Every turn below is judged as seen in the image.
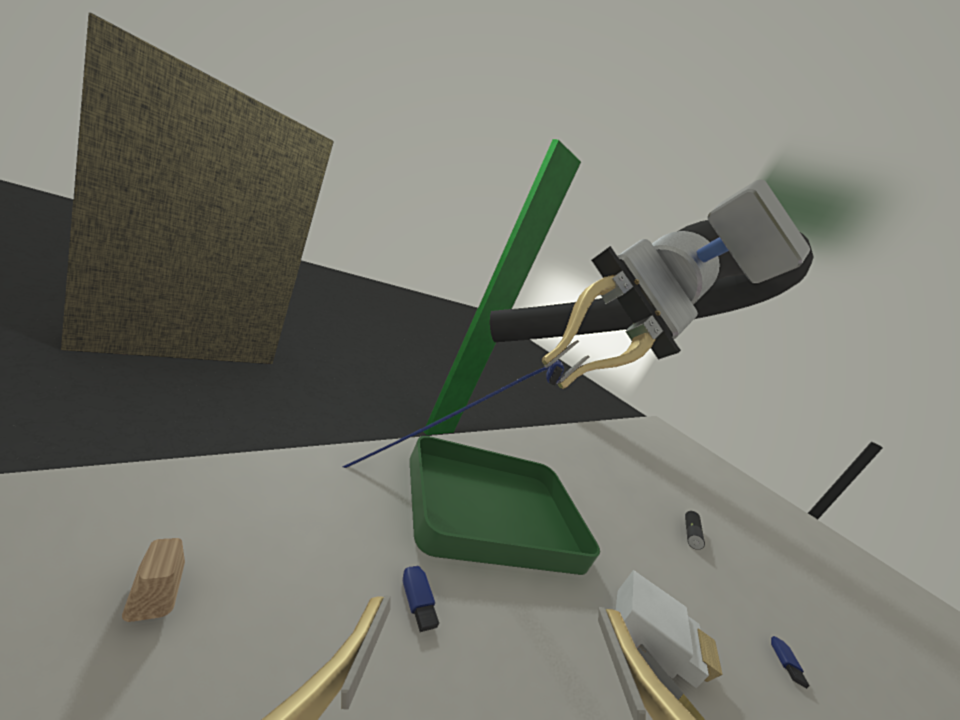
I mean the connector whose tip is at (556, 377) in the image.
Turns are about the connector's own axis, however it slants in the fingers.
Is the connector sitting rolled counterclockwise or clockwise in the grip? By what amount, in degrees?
30° counterclockwise
